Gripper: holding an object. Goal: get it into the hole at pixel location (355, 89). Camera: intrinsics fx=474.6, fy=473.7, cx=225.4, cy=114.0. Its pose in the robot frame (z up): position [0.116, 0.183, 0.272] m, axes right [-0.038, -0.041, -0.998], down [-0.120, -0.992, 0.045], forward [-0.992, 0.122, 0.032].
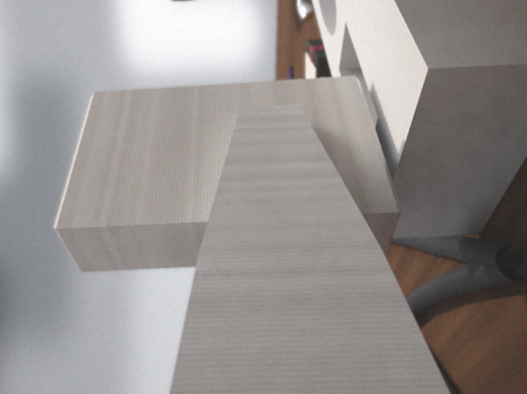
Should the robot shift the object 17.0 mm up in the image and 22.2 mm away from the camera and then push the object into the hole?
Yes. It's already straight, so go ahead.
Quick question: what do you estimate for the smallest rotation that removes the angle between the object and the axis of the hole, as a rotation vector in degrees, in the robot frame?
[-1, 1, 0]
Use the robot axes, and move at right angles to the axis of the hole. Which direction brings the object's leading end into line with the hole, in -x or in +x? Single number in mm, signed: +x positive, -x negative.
-20.5
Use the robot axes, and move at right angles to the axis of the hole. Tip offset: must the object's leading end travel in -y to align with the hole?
no
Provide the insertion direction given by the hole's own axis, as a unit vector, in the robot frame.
[0.00, 0.00, -1.00]
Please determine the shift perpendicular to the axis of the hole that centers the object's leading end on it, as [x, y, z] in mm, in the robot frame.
[-20.5, 19.0, 0.0]
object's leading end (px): [372, 160]
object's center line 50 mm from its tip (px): [142, 172]
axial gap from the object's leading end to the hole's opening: 2.4 mm
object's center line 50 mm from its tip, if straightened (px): [141, 169]
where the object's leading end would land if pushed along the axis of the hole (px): [383, 159]
